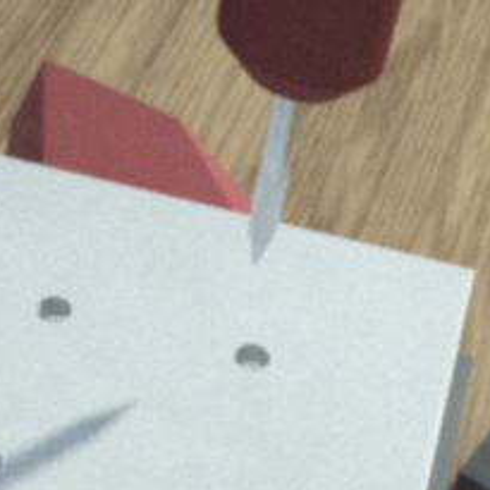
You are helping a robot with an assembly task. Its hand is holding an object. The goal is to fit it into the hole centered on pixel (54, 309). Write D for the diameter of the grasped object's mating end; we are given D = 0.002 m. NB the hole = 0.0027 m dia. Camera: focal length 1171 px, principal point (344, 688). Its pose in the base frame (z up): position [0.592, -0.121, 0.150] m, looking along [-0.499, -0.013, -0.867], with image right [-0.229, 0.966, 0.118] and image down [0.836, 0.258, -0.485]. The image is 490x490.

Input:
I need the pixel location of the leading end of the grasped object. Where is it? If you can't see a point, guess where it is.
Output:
(254, 265)
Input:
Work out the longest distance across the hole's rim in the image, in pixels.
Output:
36
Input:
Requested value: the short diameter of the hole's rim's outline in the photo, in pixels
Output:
25
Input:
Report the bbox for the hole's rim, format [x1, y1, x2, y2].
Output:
[35, 296, 72, 322]
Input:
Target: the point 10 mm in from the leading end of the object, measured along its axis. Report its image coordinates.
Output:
(282, 132)
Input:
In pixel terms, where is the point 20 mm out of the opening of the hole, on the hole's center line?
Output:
(22, 56)
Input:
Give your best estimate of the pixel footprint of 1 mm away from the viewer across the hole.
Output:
9.6
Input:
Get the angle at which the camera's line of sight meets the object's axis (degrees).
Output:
56
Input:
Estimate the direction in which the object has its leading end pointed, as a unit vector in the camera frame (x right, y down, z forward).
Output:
[-0.24, 0.57, 0.79]
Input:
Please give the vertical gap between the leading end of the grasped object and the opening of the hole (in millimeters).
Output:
7.2
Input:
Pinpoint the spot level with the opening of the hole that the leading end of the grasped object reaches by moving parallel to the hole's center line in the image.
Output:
(249, 340)
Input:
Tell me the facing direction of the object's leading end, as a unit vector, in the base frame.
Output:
[0.13, -0.10, -0.99]
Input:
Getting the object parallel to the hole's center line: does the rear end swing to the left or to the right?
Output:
Left
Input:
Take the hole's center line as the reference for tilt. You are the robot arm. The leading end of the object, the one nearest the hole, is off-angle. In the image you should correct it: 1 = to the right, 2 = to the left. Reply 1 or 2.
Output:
1
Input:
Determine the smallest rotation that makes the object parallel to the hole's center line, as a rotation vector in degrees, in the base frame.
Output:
[5, 8, 0]
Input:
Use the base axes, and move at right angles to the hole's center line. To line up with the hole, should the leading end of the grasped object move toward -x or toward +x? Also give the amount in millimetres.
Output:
2.1 mm +x
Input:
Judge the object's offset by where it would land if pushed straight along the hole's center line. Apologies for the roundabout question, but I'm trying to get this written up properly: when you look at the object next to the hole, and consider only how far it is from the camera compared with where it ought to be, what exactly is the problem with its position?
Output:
It's too close to the camera
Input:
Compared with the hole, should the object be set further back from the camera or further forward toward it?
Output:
Further back
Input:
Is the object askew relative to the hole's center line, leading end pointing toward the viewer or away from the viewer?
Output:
Toward
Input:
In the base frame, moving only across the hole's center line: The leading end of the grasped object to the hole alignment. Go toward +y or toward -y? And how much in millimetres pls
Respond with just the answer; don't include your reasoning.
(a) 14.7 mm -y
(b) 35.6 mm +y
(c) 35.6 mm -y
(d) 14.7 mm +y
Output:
a
